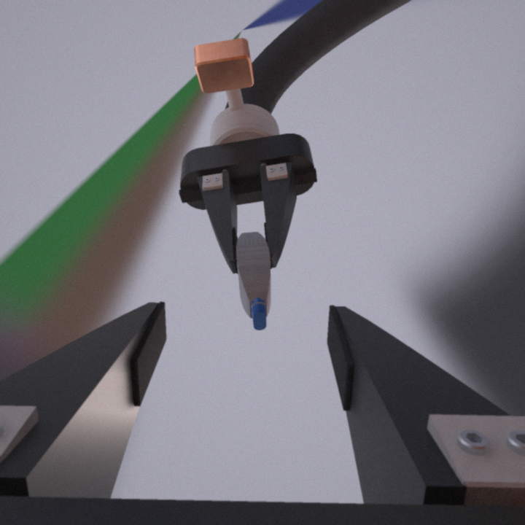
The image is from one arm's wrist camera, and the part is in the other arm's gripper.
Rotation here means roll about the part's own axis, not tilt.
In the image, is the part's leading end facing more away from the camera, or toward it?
Toward

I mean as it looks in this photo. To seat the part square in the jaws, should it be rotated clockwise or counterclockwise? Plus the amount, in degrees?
Counterclockwise, 7°

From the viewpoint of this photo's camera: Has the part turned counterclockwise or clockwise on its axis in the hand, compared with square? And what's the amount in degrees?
Clockwise, 7°

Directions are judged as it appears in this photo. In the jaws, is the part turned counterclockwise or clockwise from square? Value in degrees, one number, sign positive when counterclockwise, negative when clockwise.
-7
